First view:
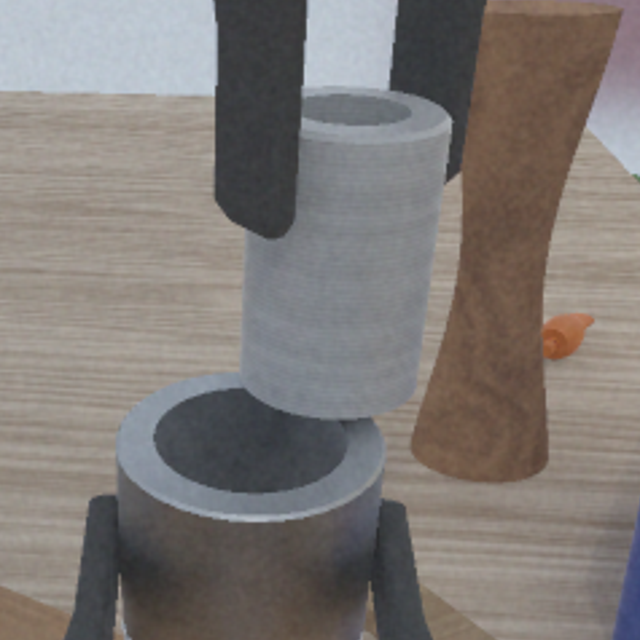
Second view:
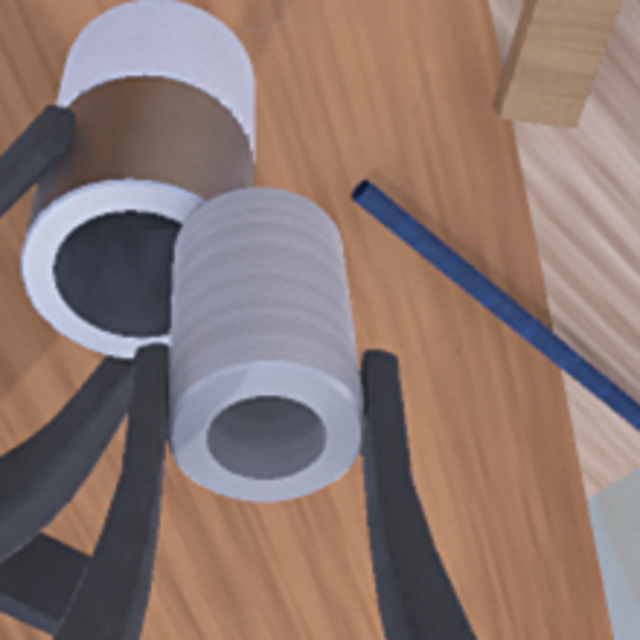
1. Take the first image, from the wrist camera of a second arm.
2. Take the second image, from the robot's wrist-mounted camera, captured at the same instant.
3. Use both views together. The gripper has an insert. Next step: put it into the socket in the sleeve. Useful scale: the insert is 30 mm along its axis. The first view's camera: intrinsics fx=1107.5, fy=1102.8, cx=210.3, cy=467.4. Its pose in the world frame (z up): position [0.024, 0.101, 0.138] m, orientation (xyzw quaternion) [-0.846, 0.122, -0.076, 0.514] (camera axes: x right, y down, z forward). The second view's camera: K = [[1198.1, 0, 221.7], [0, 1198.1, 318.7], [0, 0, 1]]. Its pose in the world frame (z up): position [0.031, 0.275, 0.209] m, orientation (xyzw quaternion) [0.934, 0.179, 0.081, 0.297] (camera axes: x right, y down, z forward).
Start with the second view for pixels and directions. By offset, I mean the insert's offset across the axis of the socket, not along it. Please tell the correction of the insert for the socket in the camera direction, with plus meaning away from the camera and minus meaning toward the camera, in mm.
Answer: +5 mm
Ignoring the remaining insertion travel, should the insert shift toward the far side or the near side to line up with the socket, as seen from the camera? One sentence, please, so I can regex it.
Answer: It should shift toward the far side.
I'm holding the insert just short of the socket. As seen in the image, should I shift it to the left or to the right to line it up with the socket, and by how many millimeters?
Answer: To the left, 14 mm
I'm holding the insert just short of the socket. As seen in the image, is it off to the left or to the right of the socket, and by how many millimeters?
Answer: To the right, 14 mm
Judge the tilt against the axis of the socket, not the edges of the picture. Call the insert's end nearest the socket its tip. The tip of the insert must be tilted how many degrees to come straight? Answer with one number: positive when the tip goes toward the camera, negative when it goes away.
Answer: +2°
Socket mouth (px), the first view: [250, 436]
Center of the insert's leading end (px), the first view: [327, 375]
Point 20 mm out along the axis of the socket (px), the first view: [258, 258]
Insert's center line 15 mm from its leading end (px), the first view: [338, 249]
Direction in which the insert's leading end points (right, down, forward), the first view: [-0.02, 0.84, 0.54]
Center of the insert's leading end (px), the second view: [258, 257]
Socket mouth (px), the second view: [136, 277]
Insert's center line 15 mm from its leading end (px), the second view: [262, 341]
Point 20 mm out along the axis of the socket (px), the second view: [122, 395]
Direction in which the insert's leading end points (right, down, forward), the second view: [0.00, -0.65, 0.76]
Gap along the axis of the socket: 1 mm
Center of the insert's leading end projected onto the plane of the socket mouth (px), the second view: [258, 254]
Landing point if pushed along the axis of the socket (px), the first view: [327, 379]
